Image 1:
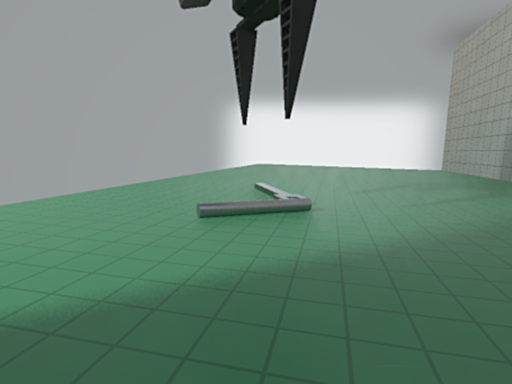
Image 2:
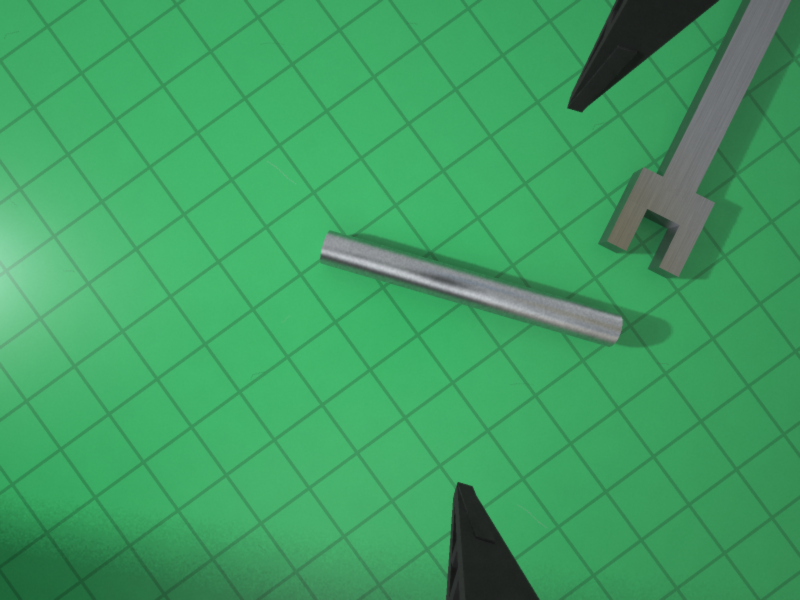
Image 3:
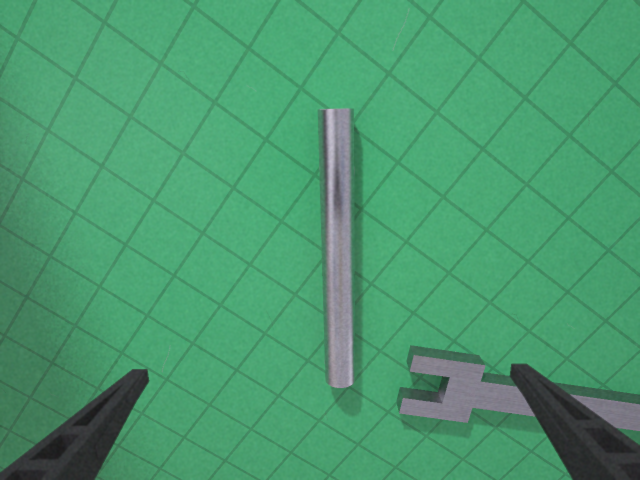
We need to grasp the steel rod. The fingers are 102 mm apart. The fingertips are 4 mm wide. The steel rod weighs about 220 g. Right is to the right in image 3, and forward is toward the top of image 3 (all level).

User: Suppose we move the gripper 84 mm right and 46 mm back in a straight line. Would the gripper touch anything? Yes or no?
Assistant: No
